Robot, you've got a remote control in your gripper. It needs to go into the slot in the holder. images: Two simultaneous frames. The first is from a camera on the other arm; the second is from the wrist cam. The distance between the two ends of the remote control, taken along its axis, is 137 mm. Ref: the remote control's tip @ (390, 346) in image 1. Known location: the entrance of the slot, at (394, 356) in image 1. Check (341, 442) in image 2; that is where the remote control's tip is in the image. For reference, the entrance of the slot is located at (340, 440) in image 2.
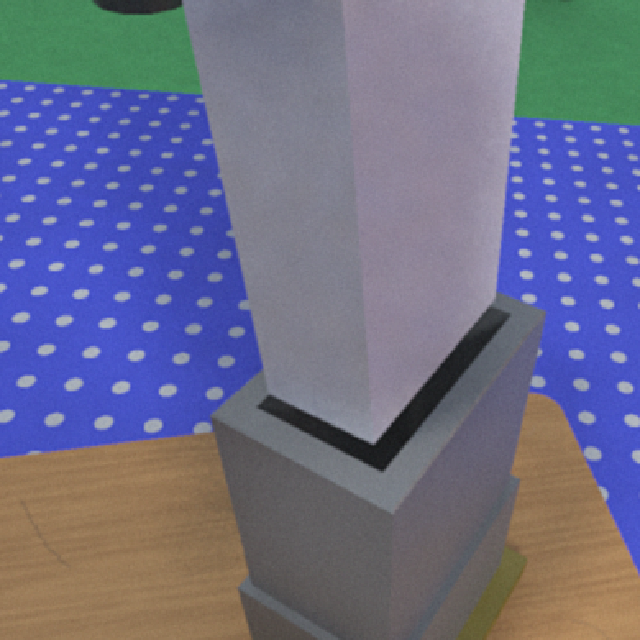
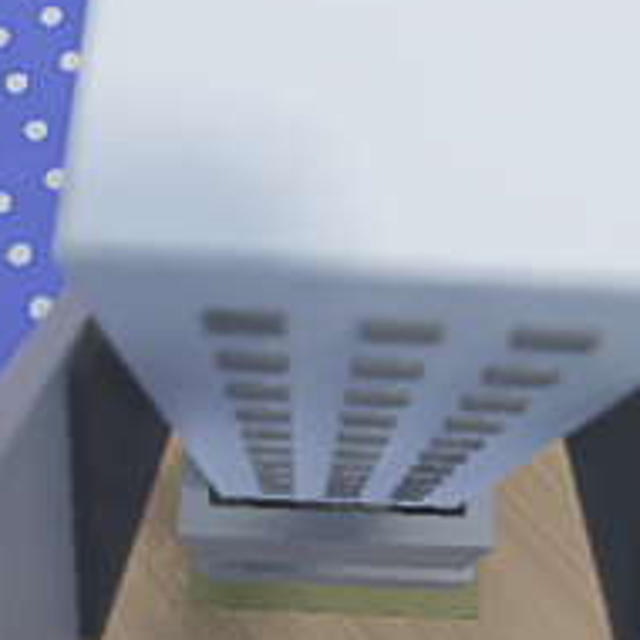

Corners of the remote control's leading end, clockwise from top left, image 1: (276, 396), (404, 271), (489, 303), (372, 442)
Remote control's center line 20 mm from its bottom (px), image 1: (386, 241)
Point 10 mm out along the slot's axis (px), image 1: (395, 309)
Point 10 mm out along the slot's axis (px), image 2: (341, 429)
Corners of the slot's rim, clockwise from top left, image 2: (221, 366), (467, 377), (465, 517), (208, 505)
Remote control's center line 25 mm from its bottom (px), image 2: (347, 419)
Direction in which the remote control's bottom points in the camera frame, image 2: [-0.06, 0.36, 0.93]
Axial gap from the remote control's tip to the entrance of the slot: 2 mm
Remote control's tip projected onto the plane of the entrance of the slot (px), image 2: (341, 444)
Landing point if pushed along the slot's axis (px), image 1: (390, 355)
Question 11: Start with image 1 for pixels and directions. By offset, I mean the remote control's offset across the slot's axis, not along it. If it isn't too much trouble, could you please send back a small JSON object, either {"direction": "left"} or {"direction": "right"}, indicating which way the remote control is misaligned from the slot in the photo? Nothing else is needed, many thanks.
{"direction": "left"}
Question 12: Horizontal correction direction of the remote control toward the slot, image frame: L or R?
R
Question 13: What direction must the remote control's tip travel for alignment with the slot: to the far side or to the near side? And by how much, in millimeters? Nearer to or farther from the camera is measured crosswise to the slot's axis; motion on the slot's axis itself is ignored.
0 mm
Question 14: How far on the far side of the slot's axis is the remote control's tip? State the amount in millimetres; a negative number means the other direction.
0
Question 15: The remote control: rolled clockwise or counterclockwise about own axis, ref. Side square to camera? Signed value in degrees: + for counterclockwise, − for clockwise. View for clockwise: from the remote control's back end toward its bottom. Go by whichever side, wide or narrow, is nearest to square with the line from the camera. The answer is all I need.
-34.2
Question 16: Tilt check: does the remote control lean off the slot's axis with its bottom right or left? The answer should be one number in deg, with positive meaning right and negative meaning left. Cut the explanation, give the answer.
2.5
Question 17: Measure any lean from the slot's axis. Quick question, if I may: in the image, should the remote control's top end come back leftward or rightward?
It should come back 2.5° rightward.
